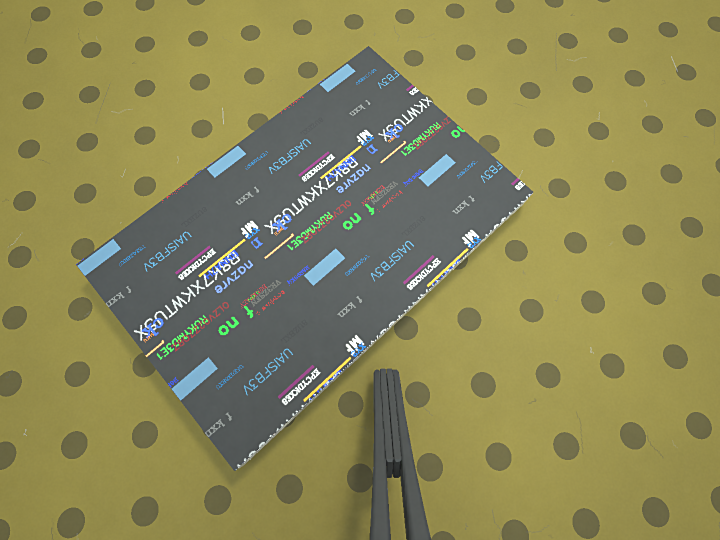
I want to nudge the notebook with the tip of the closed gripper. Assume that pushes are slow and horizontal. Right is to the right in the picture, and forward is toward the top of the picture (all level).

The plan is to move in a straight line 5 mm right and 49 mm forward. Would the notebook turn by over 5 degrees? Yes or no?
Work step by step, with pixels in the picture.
The push goes from (385, 376) to (395, 247).
In the picture, it goes mostly up.
The center of mass is at (312, 233).
The push's line passes right of the center of mass.
Pushing up, right of the center of mass, turns it counterclockwise.
Answer: Yes

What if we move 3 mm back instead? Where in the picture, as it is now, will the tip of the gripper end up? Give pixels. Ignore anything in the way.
(385, 386)
